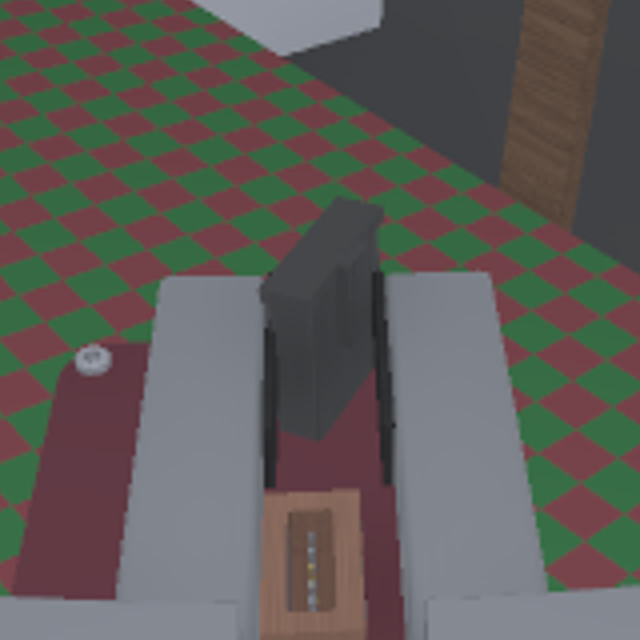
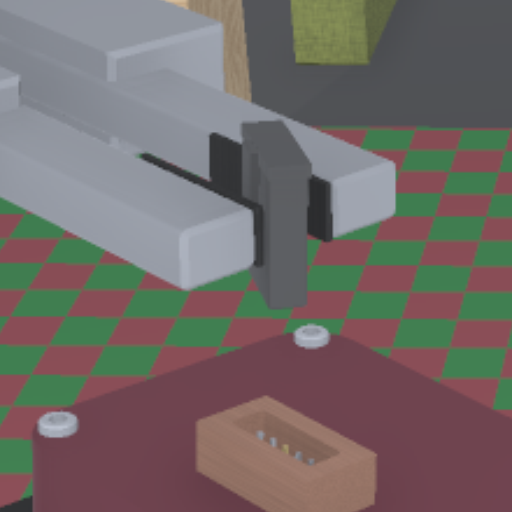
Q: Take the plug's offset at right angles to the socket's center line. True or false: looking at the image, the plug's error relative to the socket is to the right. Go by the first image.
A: True

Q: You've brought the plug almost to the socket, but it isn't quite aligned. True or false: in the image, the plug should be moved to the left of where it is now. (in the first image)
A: True

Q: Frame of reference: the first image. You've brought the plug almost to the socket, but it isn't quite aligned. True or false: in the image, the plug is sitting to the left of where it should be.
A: False

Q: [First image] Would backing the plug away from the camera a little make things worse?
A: Yes

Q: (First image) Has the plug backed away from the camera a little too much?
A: Yes

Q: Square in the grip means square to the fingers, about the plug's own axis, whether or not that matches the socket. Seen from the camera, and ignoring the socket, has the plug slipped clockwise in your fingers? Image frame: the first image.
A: Yes

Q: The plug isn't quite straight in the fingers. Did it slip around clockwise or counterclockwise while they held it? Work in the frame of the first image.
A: It slipped around clockwise, 27 degrees.

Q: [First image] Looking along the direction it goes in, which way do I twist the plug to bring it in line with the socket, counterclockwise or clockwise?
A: Twist it 27° counterclockwise.

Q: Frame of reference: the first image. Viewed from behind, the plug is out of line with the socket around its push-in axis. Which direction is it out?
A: Clockwise
